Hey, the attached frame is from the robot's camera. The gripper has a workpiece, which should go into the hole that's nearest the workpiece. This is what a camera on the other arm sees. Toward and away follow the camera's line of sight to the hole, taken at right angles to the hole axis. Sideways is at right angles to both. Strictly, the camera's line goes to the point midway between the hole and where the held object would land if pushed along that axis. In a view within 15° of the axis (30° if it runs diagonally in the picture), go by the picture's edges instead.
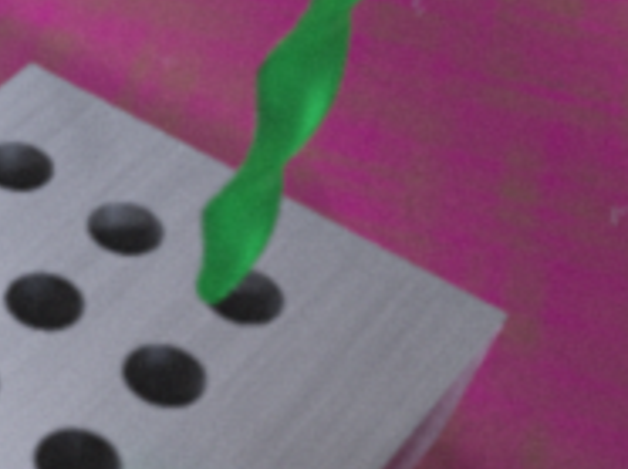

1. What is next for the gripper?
Swing the workpiece's rear end 3° left, pivoting on its lower end. Shift the workpiece 1.3 mm left. Then push it straight in.
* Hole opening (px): [164, 375]
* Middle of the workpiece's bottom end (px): [212, 279]
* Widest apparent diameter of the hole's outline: 88 px
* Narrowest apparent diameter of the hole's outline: 63 px
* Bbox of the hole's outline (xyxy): [121, 343, 207, 408]
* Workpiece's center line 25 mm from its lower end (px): [317, 34]
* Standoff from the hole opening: 13.0 mm
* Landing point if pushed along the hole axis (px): [178, 381]
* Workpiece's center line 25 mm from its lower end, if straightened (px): [296, 25]
